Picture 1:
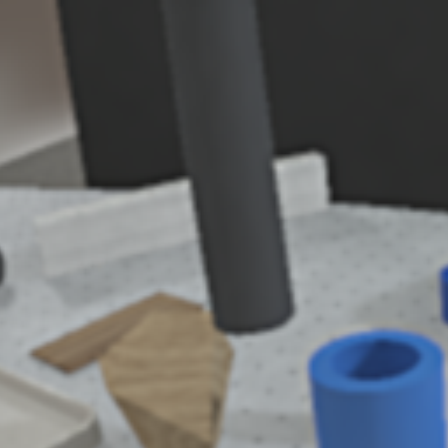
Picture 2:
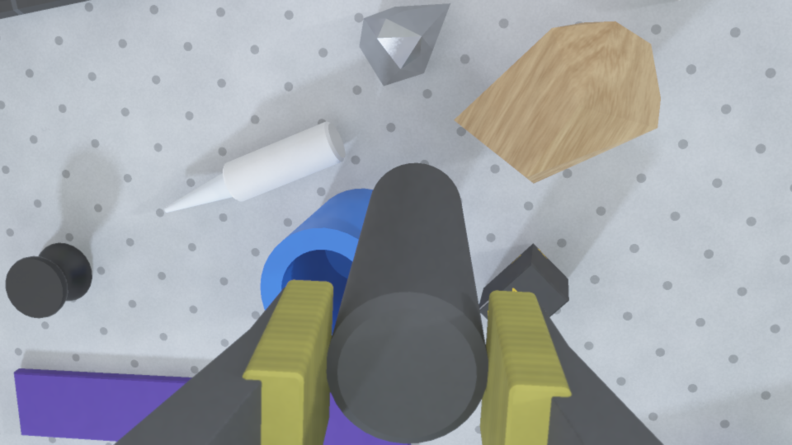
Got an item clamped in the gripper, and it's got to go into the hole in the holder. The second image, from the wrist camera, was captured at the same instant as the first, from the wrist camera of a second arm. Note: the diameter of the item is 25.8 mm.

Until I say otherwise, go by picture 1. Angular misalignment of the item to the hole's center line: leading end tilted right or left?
right
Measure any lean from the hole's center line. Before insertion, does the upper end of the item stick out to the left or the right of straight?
left
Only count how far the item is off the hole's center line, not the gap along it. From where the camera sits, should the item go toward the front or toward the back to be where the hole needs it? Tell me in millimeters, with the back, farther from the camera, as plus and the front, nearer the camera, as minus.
-21.2 mm
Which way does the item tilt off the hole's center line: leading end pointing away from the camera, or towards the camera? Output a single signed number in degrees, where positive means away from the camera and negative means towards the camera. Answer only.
-8
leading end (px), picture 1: (255, 324)
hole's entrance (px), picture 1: (375, 359)
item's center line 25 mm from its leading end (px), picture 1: (242, 244)
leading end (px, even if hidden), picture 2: (415, 206)
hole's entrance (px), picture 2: (324, 292)
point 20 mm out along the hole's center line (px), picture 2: (306, 314)
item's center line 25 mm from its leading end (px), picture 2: (414, 228)
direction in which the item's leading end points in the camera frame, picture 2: [0.03, -0.24, 0.97]
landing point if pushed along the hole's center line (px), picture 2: (418, 202)
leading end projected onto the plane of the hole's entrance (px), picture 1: (257, 342)
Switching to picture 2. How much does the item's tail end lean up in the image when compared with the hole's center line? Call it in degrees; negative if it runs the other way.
0
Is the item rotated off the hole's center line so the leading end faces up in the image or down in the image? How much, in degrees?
0°
